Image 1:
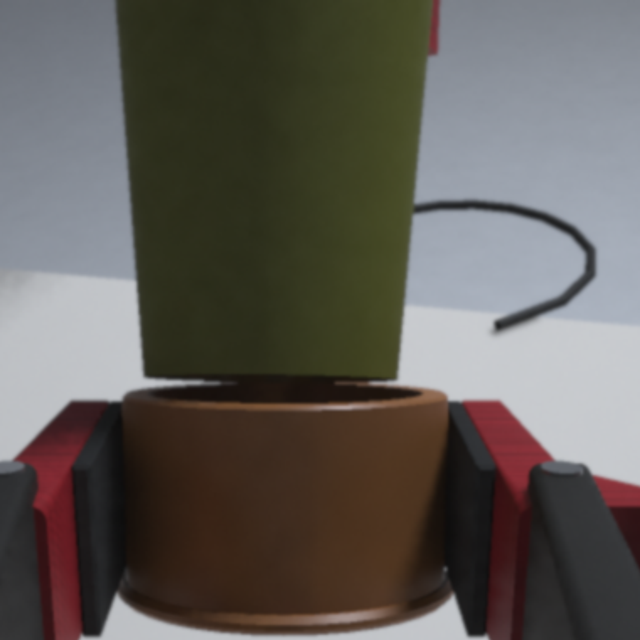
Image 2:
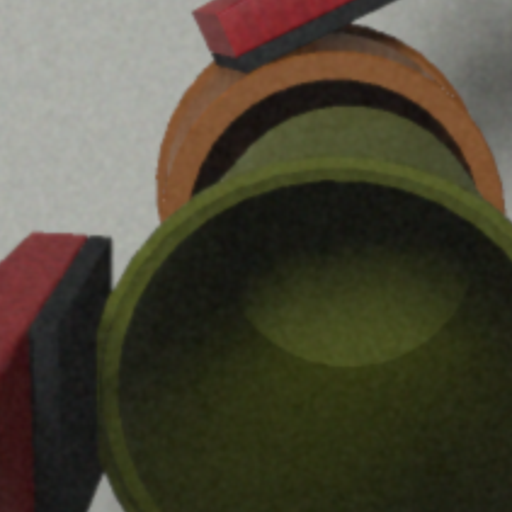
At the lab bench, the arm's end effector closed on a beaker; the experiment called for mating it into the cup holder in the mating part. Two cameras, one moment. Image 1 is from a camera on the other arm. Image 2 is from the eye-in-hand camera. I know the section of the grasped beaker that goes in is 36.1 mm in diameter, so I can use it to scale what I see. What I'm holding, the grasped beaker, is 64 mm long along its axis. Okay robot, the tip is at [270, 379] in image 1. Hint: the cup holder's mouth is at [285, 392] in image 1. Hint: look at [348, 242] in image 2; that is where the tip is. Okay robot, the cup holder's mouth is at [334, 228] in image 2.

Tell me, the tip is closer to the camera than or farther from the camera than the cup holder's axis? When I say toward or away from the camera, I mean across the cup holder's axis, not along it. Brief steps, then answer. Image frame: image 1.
Image 1: tip at [270, 379], cup holder at [285, 392]
Image 2: tip at [348, 242], cup holder at [334, 228]
Let g be the gap along the axis, d the offset away from image 1's camera, and s the offset to the right in image 1
s ≈ -2.1 mm
In image 1 it looks 1.9 mm out along the axis: 1.0 g + 0.08 d = 1.9
In image 2 it looks 1.1 mm across the axis (right is positive): -1.0 d - 0.1 s = 1.1
Solving: g = 2.0 mm, d = -0.9 mm
Final answer: Closer
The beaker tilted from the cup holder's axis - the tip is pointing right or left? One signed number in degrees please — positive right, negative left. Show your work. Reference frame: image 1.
Tip at [270, 379]
50 mm back along its center line: [274, 19]
If it were straight, that would be at [269, 7]
The difference has a component of 4.3 px right
At about 7.29 px/mm, that's 4.3 / 7.29 = 0.6 mm
Its rear end leans asin(0.6 / 50) = 1° that way, so its tip points left
Final answer: -1
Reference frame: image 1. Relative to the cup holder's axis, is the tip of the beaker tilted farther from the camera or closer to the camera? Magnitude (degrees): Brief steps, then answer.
If it were straight, the beaker would be seen about 86° from end-on
It's seen about 92° from end-on
Its rear end leans 92 - 86 = 6° farther from the camera, so its tip points closer to the camera
Final answer: Closer, 6 degrees
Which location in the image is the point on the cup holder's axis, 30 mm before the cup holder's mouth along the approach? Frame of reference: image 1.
[285, 176]
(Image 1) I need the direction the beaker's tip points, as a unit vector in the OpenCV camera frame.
[-0.01, 1.00, 0.06]
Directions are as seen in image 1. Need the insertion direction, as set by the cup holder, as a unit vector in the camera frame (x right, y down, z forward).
[0.00, 0.99, 0.17]
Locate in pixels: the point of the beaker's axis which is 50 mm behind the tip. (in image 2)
[340, 361]
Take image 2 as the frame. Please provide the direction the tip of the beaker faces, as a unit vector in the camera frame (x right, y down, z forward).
[0.03, -0.37, 0.93]
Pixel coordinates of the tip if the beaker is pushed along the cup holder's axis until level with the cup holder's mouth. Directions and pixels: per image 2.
[347, 239]
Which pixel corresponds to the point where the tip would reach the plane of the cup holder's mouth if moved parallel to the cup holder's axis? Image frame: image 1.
[271, 392]
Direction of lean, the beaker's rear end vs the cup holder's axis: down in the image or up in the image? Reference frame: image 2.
Down
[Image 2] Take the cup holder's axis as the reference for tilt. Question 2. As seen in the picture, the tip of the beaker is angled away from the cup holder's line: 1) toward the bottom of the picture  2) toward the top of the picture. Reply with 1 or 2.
2
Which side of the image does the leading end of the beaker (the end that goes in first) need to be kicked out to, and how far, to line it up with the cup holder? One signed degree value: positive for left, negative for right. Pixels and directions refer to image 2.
6°
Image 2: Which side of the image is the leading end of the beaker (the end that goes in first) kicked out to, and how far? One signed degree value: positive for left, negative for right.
-6°
